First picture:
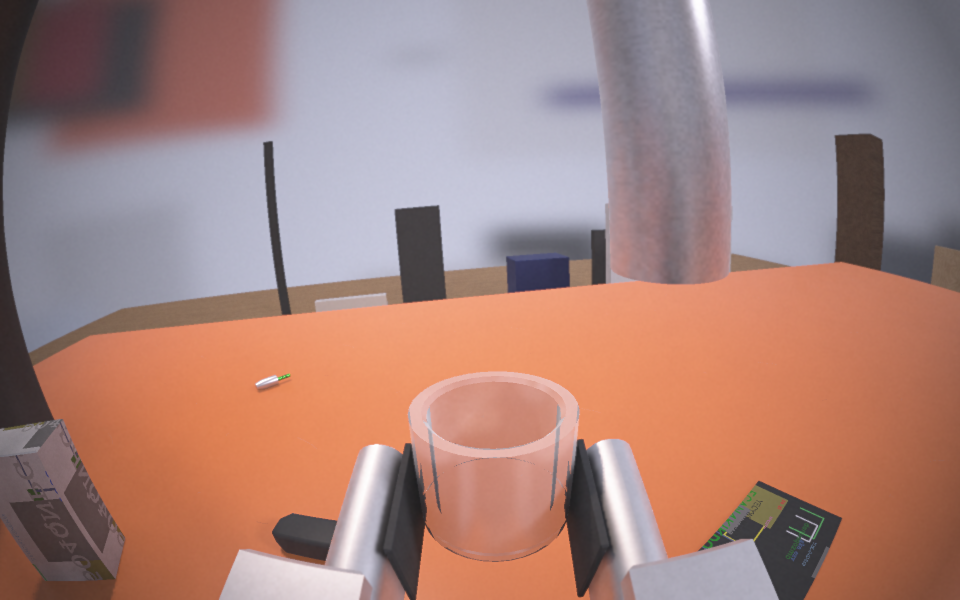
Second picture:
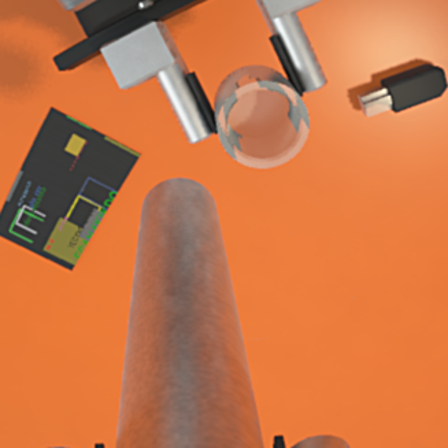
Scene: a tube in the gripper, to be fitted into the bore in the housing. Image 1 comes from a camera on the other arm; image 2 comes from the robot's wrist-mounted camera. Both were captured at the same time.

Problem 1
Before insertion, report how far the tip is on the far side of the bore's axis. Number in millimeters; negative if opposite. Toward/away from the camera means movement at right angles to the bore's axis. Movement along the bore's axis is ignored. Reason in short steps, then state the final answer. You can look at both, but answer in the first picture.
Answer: The first picture: tip at (669, 267), bore at (493, 406)
The second picture: tip at (179, 213), bore at (264, 125)
Let g be the gap along the axis, d the offset away from the first picture's camera, and s the offset to the right in the first picture
s ≈ 30.4 mm
In the first picture it looks 22.7 mm out along the axis: 0.87 g + 0.48 d - 0.13 s = 22.7
In the second picture it looks 14.4 mm out along the axis: 0.35 g + 0.92 d - 0.2 s = 14.4
Solving: g = 23.2 mm, d = 13.4 mm
Answer: +13.4
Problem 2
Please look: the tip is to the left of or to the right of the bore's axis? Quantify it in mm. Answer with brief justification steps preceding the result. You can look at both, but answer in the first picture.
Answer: Tip at (669, 267), bore at (493, 406)
Gap along the axis ≈ 23.0 mm
Pushed straight in, it lands at (658, 382)
Its miss has a component of 163.4 px to the right
Scale that way ≈ 5.38 px/mm
Offset = 163.4 / 5.38 = 30.4 mm
Answer: right, 30.4 mm
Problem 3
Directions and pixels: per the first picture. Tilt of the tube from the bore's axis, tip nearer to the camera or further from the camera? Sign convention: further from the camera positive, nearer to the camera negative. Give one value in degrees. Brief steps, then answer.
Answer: Tip at (669, 267)
30 mm back along its center line: (663, 100)
If it were straight, that would be at (668, 103)
The difference has a component of 4.0 px nearer to the camera
At about 1.68 px/mm, that's 4.0 / 1.68 = 2.4 mm
Its back end leans asin(2.4 / 30) = 5° that way, so its tip points further from the camera
Answer: +5
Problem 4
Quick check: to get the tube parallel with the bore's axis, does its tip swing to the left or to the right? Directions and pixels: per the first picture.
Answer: left
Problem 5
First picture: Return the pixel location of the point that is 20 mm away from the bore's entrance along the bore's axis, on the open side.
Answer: (490, 294)
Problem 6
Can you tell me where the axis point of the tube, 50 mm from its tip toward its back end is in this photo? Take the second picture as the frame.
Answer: (183, 306)
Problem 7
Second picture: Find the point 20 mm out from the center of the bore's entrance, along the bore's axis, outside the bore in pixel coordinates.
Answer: (273, 148)
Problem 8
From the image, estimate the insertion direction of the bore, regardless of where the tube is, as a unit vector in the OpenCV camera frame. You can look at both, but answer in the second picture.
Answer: [-0.01, -0.56, 0.83]
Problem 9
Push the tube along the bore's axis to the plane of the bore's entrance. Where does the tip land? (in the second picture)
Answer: (180, 181)
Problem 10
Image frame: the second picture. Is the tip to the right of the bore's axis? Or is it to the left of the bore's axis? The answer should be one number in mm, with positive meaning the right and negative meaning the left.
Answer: -29.8
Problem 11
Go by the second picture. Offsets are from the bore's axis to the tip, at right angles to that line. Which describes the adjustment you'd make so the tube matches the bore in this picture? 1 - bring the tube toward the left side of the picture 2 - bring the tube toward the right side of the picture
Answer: 2
